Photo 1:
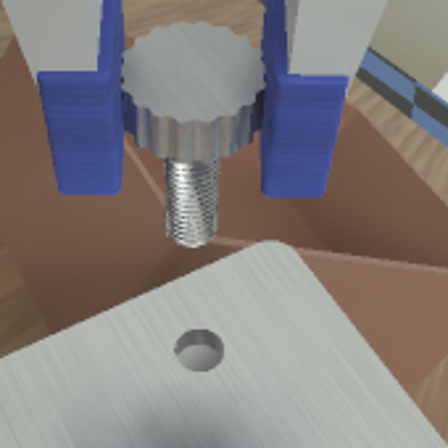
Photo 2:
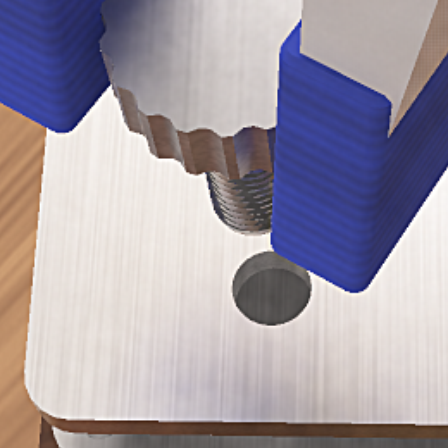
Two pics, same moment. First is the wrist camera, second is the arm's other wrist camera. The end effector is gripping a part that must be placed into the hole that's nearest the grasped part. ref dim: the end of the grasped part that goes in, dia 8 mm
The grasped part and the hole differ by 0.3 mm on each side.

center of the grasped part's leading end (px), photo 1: [190, 227]
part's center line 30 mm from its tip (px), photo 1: [192, 83]
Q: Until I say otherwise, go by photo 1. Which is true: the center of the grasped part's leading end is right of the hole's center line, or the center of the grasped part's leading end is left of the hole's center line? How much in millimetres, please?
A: left, 1.7 mm
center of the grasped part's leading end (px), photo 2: [254, 197]
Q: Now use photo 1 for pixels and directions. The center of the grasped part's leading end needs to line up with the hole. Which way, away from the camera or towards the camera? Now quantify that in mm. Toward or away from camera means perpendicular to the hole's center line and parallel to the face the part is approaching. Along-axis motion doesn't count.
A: towards, 2.4 mm
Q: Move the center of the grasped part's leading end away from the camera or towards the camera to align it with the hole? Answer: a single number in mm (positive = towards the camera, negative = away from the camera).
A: 2.4
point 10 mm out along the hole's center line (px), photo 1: [200, 317]
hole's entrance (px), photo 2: [271, 287]
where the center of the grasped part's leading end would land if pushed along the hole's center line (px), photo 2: [273, 313]
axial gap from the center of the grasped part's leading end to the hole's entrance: 30.4 mm
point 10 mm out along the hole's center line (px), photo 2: [266, 252]
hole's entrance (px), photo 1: [199, 350]
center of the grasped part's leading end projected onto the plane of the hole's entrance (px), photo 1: [189, 337]
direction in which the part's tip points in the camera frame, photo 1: [-0.01, 0.67, 0.74]
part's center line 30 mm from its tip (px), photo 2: [228, 36]
